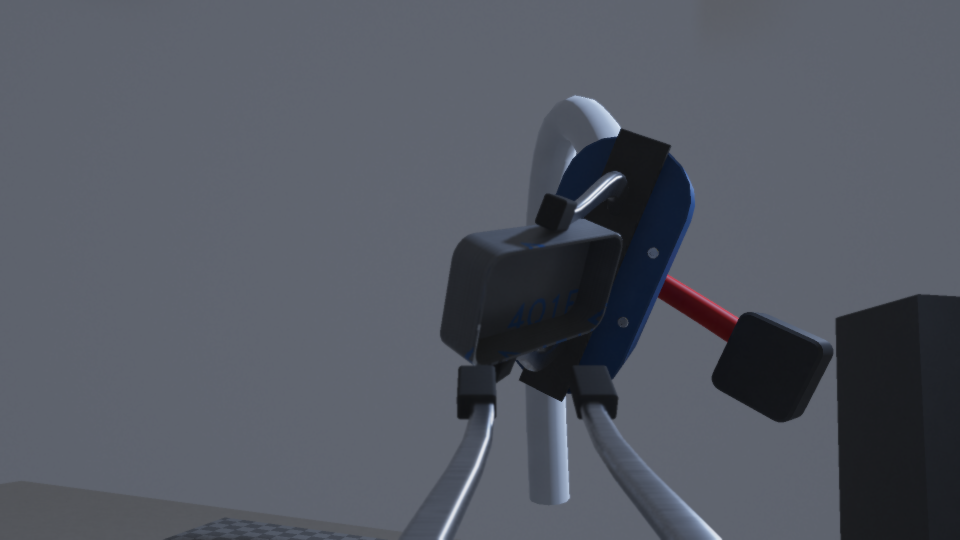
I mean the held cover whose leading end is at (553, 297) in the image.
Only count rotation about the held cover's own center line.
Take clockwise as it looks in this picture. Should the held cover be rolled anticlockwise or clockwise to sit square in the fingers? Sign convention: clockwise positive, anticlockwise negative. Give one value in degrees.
14

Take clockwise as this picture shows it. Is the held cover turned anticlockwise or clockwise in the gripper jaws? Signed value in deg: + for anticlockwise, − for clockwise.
14
